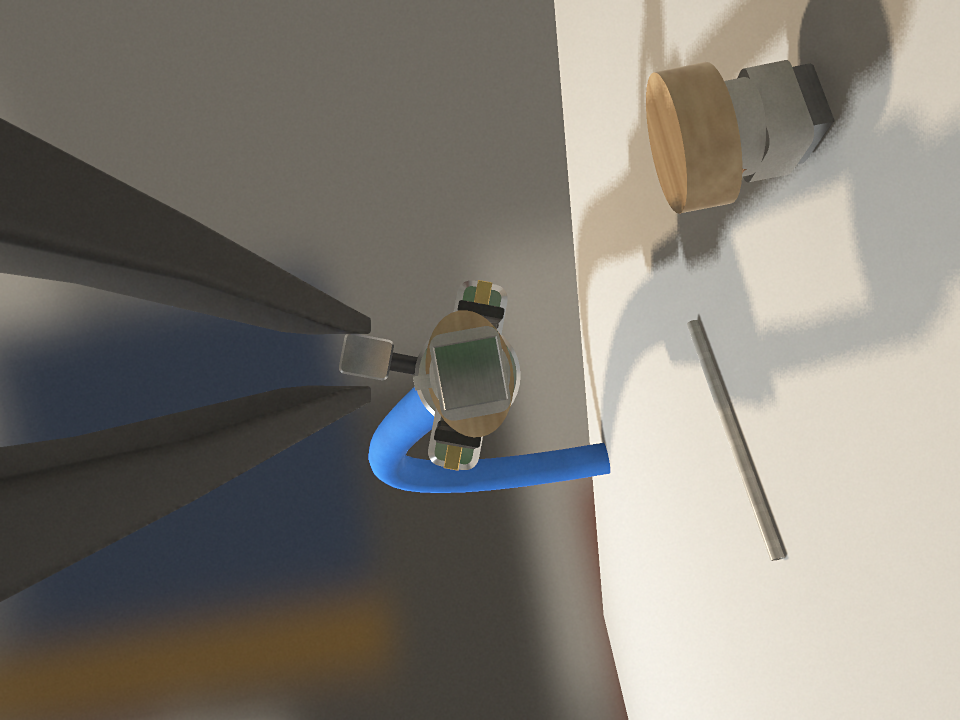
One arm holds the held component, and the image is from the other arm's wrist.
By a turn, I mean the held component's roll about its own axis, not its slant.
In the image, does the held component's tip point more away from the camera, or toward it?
toward

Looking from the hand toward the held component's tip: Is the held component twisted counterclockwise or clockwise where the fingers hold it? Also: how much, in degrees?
clockwise, 21°
